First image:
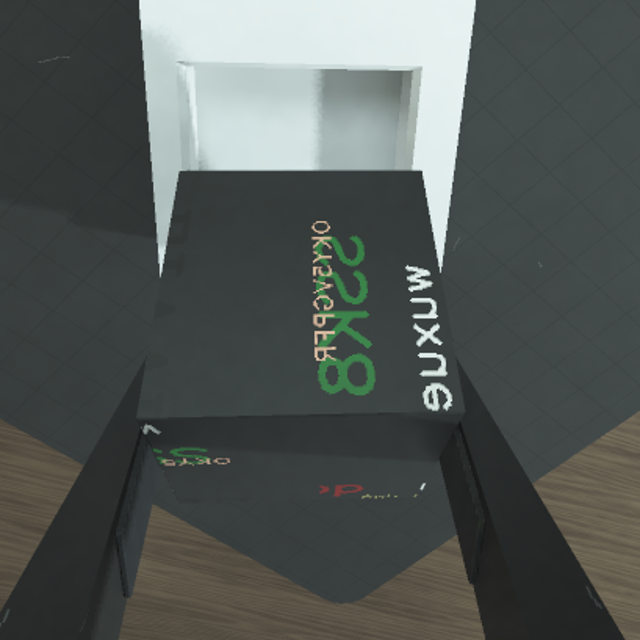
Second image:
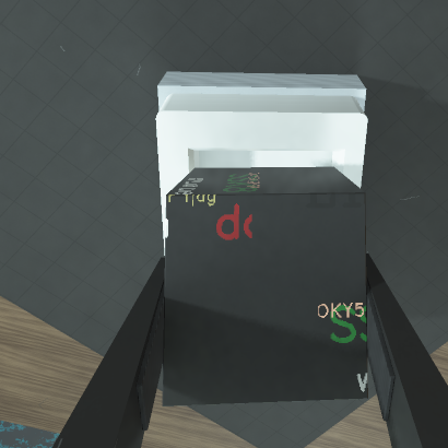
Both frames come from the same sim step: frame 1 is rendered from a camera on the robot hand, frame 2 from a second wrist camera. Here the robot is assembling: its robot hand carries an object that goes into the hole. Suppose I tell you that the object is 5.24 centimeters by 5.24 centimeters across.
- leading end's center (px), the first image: (300, 236)
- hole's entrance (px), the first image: (298, 172)
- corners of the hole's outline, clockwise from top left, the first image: (184, 69), (414, 73), (396, 261), (194, 261)
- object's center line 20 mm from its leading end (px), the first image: (300, 314)
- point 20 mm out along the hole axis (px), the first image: (298, 212)
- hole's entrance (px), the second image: (265, 215)
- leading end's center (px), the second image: (264, 238)
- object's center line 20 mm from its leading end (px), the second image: (265, 257)
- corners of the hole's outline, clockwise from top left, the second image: (193, 152), (339, 153), (330, 270), (197, 271)
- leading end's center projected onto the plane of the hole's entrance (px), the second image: (264, 203)
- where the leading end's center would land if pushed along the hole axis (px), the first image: (300, 190)

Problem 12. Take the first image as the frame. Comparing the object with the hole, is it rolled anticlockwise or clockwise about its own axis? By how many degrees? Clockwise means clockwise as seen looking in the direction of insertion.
anticlockwise, 1 degree

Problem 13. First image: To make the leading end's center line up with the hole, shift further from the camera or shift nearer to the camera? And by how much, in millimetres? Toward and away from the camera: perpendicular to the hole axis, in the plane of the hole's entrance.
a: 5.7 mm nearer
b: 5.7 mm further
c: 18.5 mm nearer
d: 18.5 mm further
a

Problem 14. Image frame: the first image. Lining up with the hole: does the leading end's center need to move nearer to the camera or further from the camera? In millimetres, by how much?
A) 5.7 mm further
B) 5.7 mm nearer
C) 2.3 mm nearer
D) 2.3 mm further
B

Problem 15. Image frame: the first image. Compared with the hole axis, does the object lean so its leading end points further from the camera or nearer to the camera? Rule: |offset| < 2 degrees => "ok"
nearer

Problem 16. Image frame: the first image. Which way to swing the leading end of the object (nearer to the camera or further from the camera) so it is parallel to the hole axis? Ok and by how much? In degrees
further, 22 degrees

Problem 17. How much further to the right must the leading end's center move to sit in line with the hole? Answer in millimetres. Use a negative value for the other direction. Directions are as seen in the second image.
0.5
